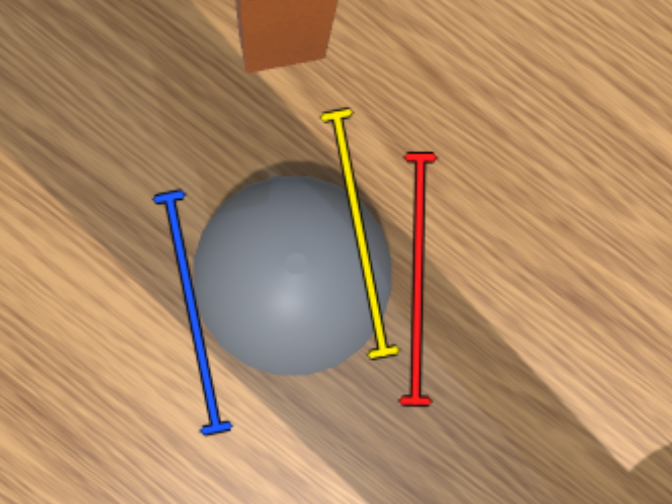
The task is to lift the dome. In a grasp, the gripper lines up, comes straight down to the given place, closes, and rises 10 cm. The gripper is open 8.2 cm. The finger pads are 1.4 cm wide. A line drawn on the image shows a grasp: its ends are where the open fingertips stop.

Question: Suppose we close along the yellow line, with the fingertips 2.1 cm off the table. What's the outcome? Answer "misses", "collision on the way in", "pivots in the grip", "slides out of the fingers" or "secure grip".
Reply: slides out of the fingers
